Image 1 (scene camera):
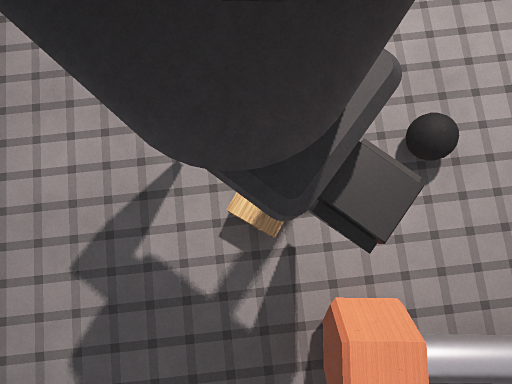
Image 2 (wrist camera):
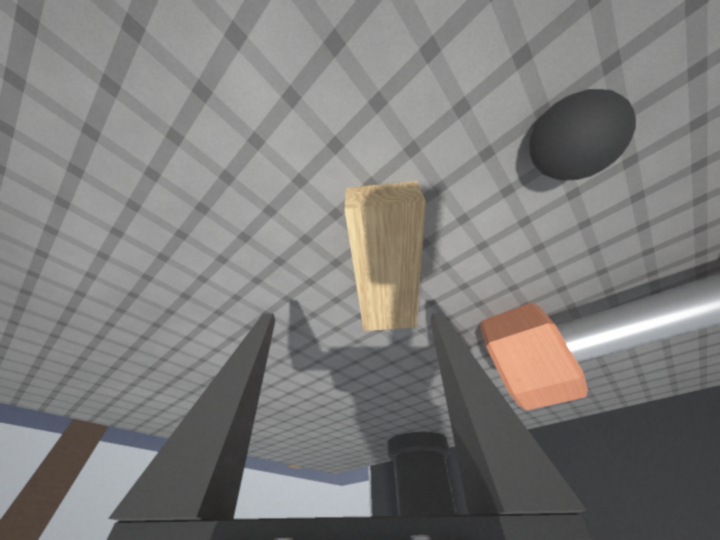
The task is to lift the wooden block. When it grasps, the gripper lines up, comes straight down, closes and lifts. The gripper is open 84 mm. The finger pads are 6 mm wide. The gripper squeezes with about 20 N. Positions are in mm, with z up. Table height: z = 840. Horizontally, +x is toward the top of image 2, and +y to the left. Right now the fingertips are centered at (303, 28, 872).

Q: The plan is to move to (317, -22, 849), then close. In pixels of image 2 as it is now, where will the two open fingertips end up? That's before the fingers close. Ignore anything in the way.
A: (366, 267) and (514, 267)

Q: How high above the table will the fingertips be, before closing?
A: 9 mm

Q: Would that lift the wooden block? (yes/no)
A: no
